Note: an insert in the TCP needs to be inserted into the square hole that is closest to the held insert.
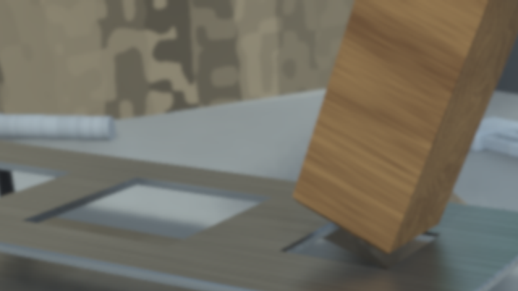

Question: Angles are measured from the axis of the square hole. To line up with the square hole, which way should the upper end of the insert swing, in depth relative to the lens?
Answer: Away from the lens

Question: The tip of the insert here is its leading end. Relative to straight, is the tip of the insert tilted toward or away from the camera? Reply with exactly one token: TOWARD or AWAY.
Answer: AWAY

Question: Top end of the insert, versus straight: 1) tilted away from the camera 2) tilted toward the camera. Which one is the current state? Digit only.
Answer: 2

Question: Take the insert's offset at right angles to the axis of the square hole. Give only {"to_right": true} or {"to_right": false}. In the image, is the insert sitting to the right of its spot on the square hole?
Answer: {"to_right": true}

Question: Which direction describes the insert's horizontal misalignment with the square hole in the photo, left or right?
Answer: Right

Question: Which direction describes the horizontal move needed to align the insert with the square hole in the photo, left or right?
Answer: Left

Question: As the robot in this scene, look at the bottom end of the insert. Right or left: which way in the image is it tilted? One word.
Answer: left

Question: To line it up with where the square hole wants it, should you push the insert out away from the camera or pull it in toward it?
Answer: Pull in

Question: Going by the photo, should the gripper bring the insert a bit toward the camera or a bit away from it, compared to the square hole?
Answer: A bit toward the camera, 2.4 mm.

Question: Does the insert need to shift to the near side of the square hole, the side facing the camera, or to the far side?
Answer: near
